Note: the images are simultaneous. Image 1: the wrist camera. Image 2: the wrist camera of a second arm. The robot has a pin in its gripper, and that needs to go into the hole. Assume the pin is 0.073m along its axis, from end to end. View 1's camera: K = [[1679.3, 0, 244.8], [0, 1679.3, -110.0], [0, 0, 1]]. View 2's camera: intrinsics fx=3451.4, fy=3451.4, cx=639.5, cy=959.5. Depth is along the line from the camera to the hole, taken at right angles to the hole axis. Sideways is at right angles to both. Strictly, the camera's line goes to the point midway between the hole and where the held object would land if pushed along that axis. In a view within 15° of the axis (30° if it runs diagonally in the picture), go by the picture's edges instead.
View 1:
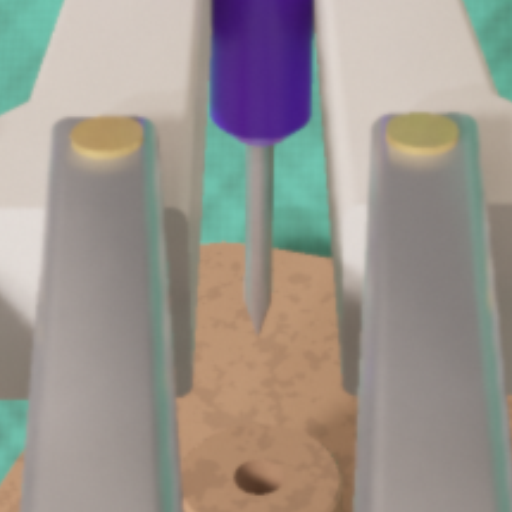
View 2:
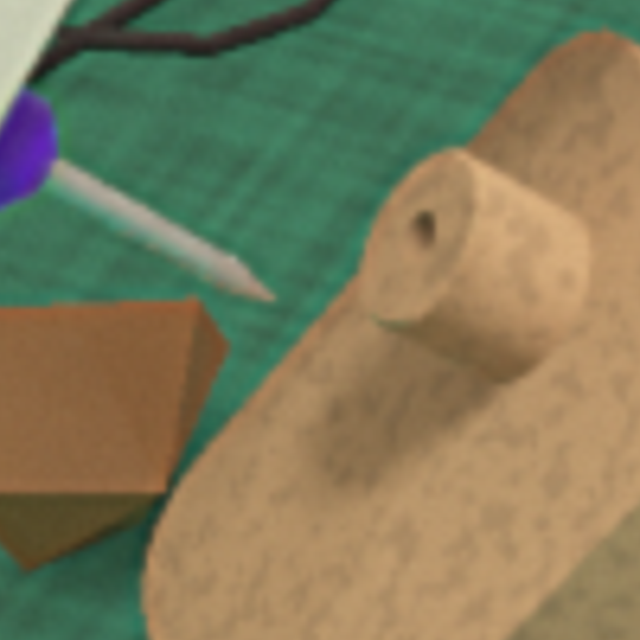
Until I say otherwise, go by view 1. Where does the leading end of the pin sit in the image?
[257, 333]

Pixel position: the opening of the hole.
[259, 476]

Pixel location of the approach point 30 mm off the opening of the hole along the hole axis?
[255, 213]

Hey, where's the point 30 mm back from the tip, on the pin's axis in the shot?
[261, 76]

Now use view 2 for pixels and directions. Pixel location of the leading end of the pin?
[271, 298]

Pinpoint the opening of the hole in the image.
[417, 237]

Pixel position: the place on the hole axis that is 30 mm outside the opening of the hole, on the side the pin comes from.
[130, 81]

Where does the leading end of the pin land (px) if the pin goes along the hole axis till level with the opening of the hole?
[355, 341]

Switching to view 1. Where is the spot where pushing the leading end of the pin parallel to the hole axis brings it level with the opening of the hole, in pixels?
[258, 406]

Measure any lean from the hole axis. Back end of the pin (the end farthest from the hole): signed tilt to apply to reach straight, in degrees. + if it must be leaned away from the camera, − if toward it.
2°

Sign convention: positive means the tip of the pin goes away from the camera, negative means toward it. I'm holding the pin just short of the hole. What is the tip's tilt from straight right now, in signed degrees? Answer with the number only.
2

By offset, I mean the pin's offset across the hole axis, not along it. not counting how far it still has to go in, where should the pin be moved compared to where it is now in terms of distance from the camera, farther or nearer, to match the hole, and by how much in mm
nearer, 10.5 mm

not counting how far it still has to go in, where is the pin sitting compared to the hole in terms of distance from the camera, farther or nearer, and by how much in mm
farther, 10.5 mm

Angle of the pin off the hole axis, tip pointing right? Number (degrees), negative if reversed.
-1

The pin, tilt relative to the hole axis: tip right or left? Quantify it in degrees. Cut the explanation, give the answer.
left, 1°
